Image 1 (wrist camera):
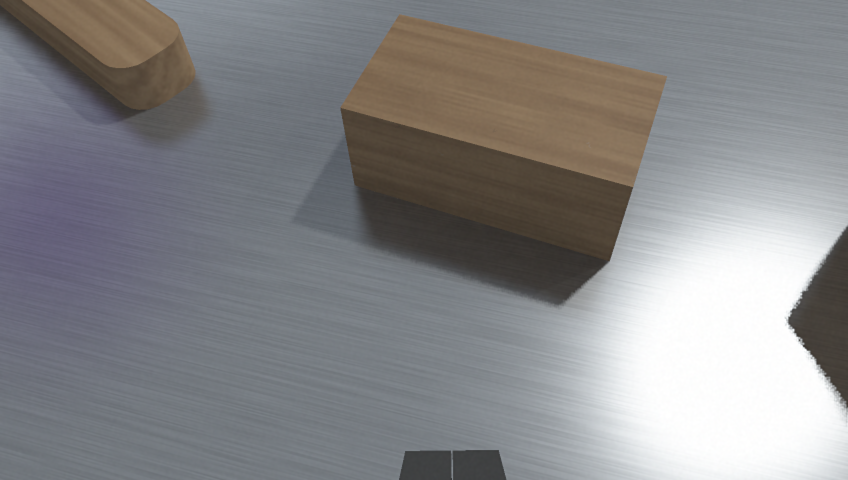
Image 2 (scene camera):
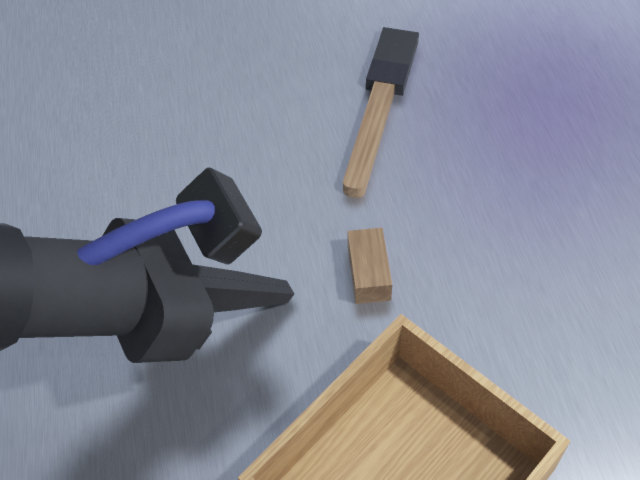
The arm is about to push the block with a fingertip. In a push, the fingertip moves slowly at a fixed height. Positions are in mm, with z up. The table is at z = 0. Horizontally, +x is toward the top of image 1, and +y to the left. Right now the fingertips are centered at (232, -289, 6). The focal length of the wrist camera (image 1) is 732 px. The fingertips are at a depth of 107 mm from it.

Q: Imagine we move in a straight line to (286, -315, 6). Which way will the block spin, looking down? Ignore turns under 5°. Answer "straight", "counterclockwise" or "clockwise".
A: counterclockwise
